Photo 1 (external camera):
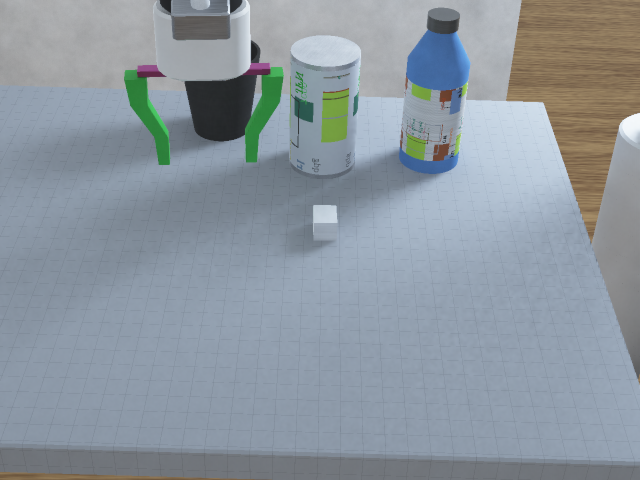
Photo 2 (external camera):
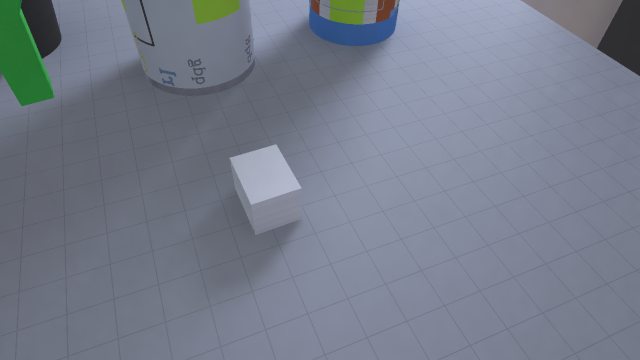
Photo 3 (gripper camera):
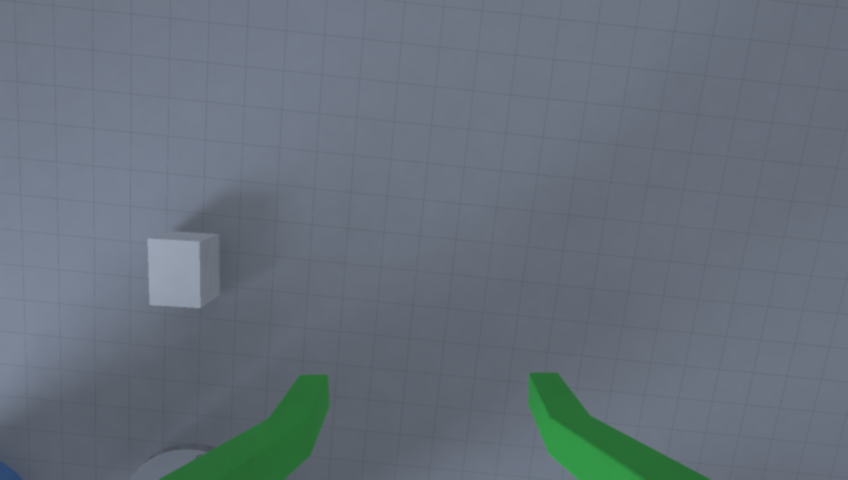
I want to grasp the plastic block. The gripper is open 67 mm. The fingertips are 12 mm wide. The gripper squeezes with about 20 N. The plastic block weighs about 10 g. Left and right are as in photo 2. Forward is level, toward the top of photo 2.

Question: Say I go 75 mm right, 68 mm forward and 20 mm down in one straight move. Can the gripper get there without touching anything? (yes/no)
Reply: yes
